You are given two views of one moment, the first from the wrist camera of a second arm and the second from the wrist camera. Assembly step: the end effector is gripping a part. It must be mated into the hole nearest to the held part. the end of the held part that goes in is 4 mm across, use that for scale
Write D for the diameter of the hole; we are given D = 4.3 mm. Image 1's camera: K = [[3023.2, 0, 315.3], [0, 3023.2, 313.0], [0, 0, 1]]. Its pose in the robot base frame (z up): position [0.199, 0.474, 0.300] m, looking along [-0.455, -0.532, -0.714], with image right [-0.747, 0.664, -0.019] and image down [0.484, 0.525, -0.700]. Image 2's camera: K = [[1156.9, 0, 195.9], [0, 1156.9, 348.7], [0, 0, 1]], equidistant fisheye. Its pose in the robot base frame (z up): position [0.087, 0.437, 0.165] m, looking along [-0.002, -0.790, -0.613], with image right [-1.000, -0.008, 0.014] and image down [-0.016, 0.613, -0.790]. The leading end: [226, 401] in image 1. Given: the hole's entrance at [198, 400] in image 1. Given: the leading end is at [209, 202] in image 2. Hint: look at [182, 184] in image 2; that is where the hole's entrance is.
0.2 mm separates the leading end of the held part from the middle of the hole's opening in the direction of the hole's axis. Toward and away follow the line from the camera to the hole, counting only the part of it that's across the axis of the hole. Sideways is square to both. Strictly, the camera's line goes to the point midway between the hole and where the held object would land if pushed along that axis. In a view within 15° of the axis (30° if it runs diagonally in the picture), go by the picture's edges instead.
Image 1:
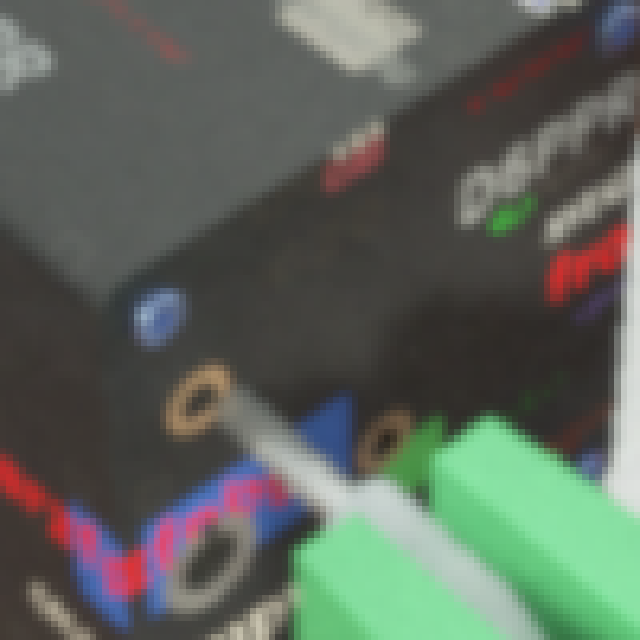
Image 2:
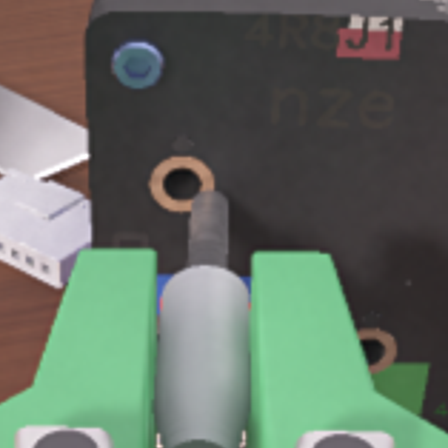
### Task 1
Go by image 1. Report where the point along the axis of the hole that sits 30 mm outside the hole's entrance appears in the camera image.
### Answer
[429, 594]

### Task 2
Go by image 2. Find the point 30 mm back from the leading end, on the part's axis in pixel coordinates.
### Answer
[202, 384]

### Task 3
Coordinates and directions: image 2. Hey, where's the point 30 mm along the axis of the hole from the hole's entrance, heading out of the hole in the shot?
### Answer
[175, 357]

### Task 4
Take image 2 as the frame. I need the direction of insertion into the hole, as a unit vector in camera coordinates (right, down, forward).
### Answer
[0.01, -0.61, 0.79]

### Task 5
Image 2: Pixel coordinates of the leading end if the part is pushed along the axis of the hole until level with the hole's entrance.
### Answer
[209, 202]

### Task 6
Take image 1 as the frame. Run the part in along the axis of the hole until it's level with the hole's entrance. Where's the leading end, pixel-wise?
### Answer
[225, 400]

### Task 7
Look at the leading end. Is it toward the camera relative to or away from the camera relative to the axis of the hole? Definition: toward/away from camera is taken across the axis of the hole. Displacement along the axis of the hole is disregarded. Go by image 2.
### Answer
Away

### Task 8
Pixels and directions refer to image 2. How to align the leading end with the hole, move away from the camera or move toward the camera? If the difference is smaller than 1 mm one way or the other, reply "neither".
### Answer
Toward

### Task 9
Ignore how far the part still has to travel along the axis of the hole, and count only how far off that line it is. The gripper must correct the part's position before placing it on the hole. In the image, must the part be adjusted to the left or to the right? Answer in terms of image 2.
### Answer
To the left

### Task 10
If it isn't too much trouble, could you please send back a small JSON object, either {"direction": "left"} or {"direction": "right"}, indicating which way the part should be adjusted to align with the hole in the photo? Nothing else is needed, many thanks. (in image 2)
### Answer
{"direction": "left"}

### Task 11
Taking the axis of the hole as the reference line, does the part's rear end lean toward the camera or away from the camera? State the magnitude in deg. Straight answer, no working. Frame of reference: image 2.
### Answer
Away, 1 degree

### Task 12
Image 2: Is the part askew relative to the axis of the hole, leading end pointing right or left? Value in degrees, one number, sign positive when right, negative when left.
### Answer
1

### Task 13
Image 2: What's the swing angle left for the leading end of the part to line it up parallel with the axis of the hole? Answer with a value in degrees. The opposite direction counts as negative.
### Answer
1
